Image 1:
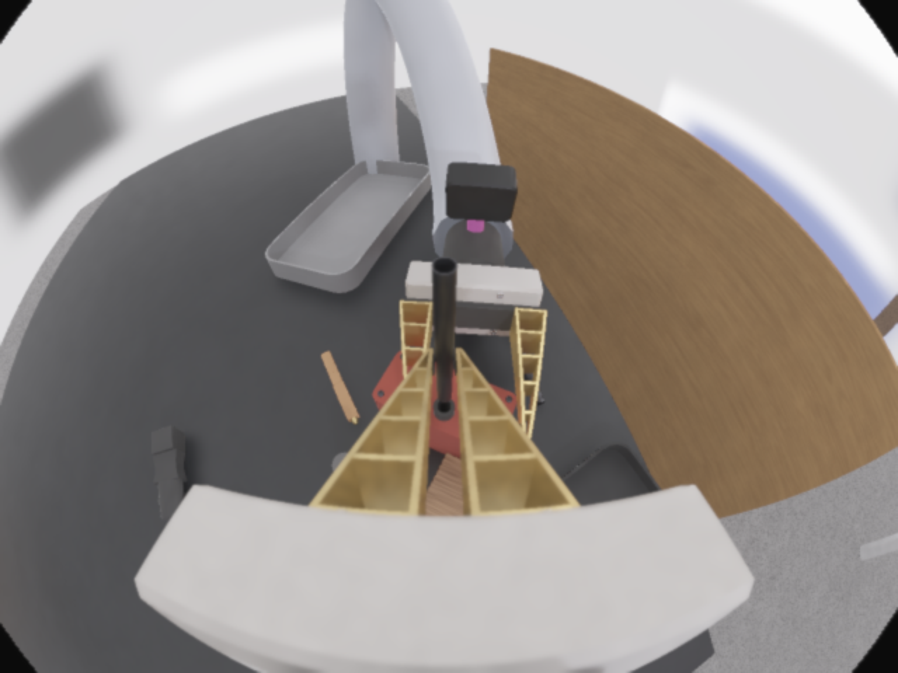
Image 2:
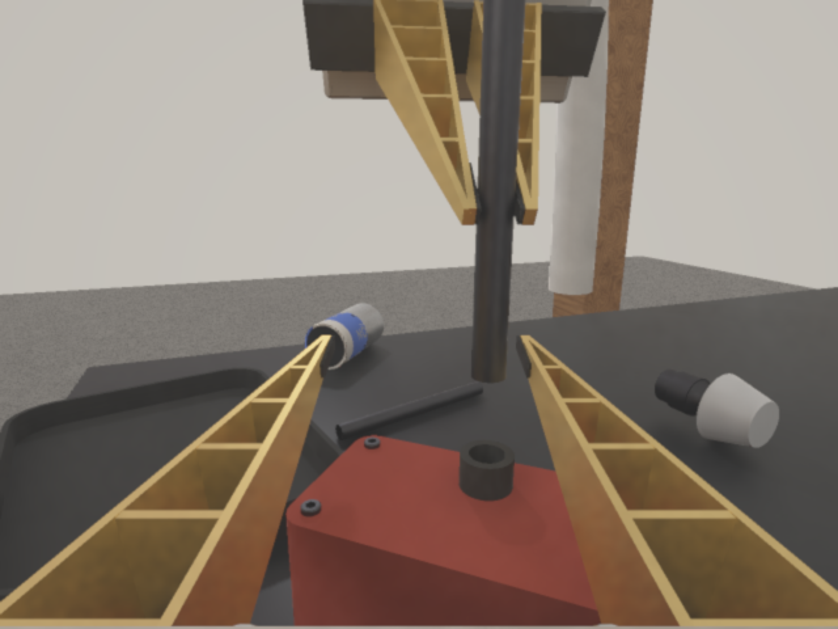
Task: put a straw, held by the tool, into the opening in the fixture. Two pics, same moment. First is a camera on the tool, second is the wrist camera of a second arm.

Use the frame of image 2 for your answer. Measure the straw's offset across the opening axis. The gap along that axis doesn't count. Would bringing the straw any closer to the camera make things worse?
No
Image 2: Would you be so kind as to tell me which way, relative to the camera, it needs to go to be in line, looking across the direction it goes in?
Toward the camera
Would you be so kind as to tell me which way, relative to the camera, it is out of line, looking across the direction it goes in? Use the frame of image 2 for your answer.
Away from the camera
